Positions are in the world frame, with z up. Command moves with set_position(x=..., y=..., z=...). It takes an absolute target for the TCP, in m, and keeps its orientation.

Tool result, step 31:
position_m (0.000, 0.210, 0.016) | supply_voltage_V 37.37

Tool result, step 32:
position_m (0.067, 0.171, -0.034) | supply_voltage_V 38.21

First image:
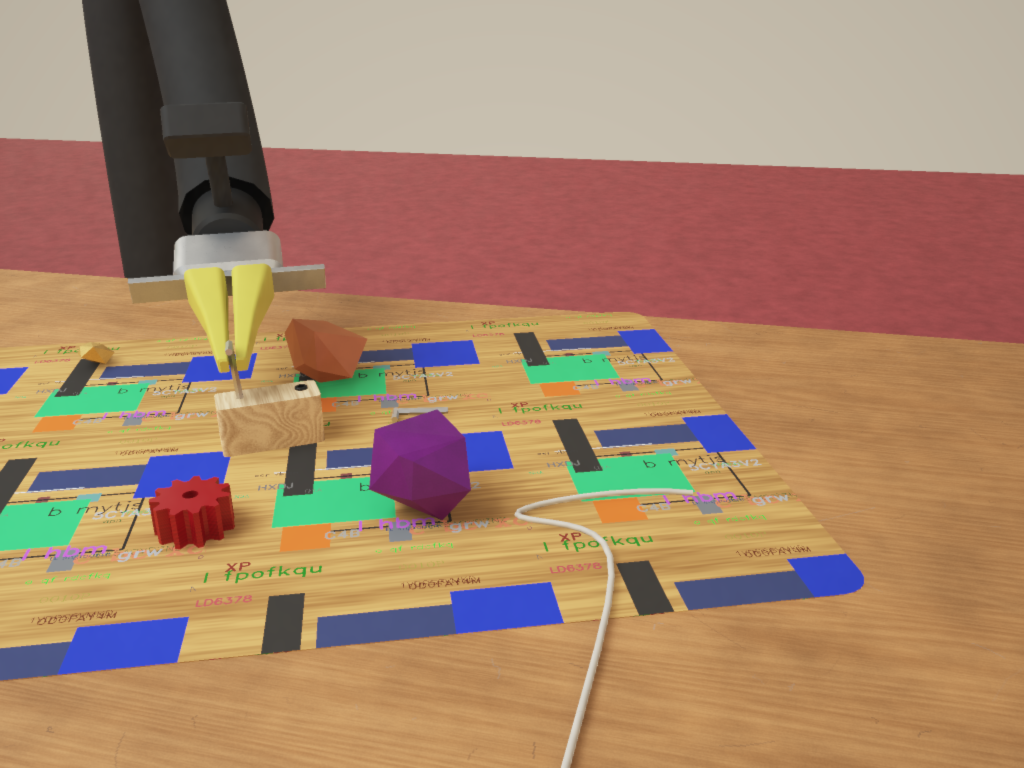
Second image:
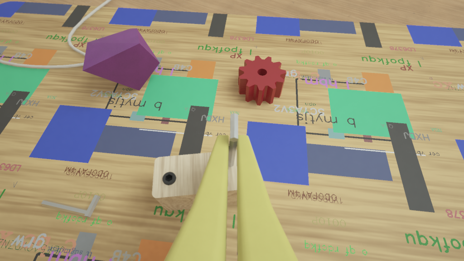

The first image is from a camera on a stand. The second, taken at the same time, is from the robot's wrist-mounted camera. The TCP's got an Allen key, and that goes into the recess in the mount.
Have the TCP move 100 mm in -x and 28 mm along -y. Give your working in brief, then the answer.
Now at (0.067, 0.171, -0.034)
Move by (-0.100, -0.028, 0.000)
x: 0.067 - 0.100 = -0.033
y: 0.171 - 0.028 = 0.143
z: -0.034 + 0.000 = -0.034
=> set_position(x=-0.033, y=0.143, z=-0.034)
